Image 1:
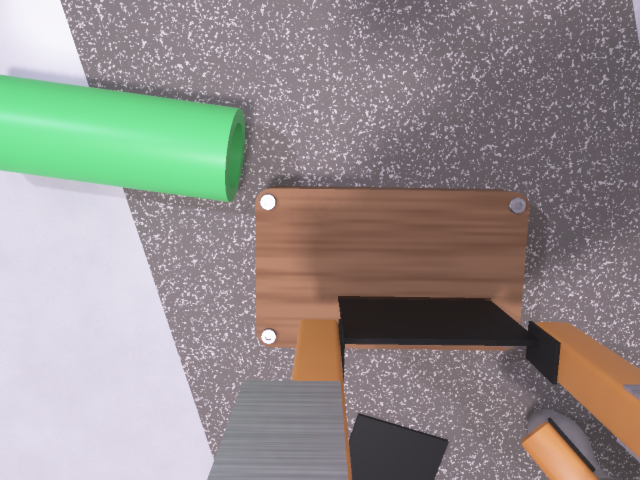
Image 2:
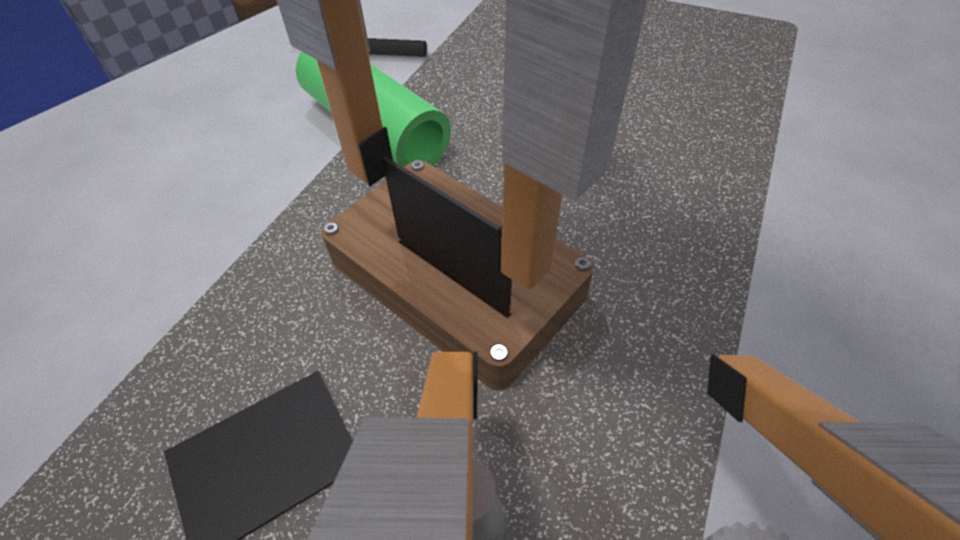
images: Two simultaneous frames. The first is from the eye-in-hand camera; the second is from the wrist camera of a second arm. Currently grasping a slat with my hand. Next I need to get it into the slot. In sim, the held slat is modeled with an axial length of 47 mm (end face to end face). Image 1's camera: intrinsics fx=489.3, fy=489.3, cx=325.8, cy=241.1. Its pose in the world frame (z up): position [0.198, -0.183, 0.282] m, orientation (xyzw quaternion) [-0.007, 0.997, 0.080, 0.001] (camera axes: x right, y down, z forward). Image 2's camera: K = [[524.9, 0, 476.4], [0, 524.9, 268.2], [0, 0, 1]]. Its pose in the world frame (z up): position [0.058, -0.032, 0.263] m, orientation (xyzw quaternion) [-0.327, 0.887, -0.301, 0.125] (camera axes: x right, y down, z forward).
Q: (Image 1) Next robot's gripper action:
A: It's lined up and straight, so push it straight in.
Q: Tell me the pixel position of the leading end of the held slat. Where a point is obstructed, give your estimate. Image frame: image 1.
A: (415, 302)
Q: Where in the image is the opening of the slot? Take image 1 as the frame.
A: (414, 300)
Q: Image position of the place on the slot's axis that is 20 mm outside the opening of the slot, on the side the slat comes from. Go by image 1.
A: (423, 314)
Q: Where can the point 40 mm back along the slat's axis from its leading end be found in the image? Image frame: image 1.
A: (436, 335)
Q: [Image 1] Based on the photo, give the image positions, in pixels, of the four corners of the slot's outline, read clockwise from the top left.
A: (337, 295), (490, 298), (490, 304), (337, 302)
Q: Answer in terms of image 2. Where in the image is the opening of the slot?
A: (451, 275)
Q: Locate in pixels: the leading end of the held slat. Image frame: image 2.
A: (451, 272)
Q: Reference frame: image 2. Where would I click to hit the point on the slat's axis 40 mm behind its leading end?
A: (444, 206)
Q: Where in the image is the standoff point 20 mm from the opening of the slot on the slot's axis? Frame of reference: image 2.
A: (448, 246)
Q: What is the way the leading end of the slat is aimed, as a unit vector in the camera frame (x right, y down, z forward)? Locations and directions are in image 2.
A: [0.02, 0.61, 0.79]
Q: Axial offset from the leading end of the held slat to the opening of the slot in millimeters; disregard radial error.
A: 2.4 mm
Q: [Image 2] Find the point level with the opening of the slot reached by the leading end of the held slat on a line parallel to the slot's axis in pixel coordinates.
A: (451, 275)
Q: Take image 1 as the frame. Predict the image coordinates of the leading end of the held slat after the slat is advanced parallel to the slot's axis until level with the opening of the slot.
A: (414, 300)
